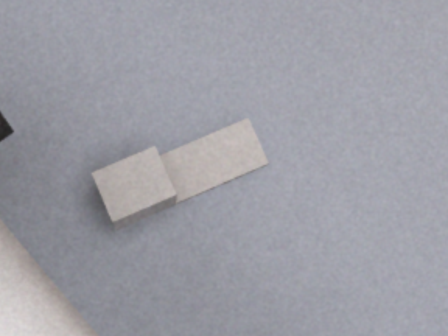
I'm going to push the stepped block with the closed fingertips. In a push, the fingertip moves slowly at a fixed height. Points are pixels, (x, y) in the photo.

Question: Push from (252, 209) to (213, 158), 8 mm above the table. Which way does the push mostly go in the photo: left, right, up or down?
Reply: up

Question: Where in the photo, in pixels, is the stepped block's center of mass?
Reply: (153, 182)

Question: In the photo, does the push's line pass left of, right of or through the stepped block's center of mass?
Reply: Right of it

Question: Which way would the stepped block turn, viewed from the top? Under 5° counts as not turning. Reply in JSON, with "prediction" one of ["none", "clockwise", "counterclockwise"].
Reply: {"prediction": "counterclockwise"}
